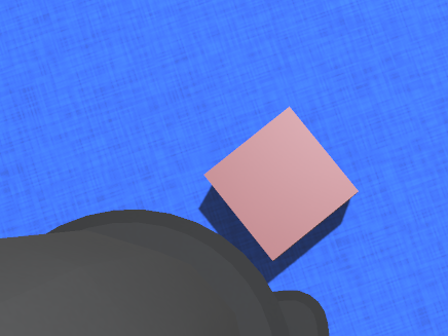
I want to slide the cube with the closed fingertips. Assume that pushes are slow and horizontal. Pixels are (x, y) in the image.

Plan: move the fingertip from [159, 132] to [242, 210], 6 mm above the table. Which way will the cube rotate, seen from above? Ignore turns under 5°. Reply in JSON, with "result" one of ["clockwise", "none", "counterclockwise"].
{"result": "counterclockwise"}
